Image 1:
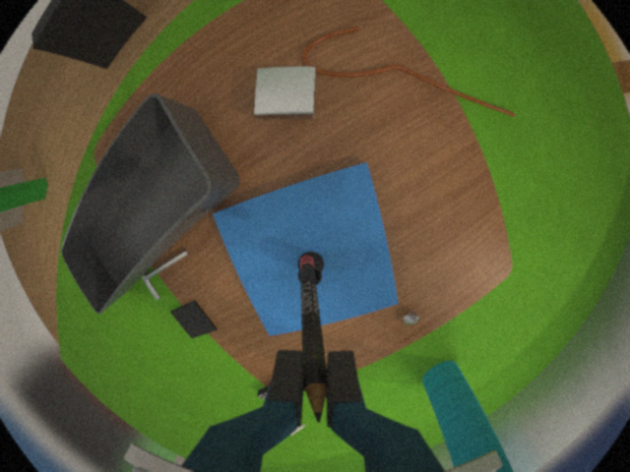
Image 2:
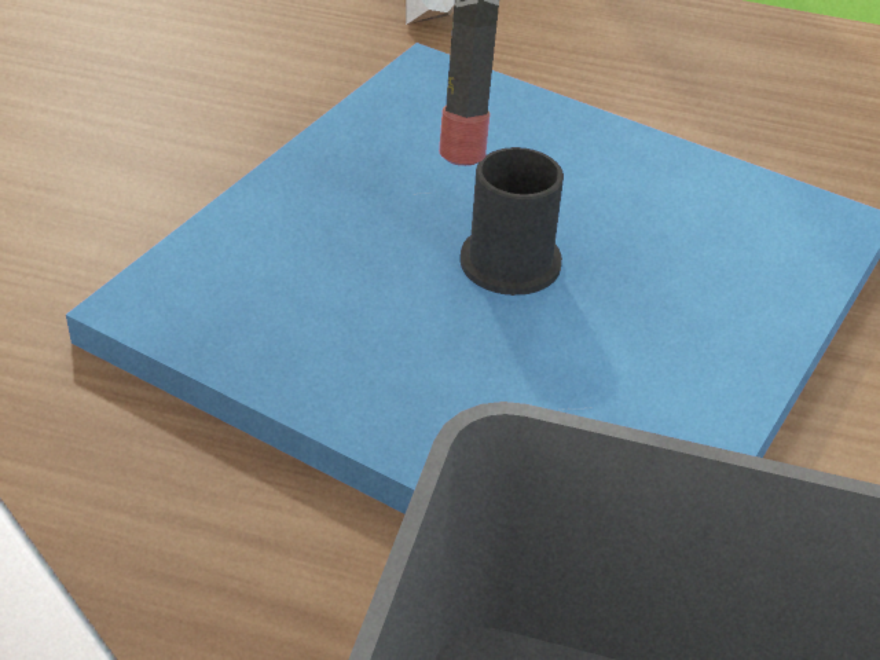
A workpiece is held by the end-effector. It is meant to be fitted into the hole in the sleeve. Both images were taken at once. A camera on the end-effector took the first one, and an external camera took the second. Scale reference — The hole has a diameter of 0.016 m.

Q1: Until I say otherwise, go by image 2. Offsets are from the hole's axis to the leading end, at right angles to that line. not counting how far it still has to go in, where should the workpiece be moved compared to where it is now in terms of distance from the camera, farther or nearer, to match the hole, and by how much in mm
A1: farther, 14.1 mm

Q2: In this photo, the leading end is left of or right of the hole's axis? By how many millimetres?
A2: Left, 11.9 mm

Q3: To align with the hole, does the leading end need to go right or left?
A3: Right

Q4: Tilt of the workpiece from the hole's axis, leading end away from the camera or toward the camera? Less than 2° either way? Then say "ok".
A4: Toward

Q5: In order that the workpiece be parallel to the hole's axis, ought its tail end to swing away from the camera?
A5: No
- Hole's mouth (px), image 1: (309, 276)
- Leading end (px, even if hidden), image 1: (306, 260)
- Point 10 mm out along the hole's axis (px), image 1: (309, 283)
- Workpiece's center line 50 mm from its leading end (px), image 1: (310, 310)
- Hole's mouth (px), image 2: (520, 171)
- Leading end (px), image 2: (462, 157)
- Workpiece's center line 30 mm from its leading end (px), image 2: (475, 9)
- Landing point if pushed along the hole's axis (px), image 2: (458, 207)
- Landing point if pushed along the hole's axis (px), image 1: (307, 253)

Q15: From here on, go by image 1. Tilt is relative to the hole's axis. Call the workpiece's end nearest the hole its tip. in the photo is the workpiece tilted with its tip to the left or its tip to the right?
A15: left

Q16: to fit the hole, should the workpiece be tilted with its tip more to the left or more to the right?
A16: right
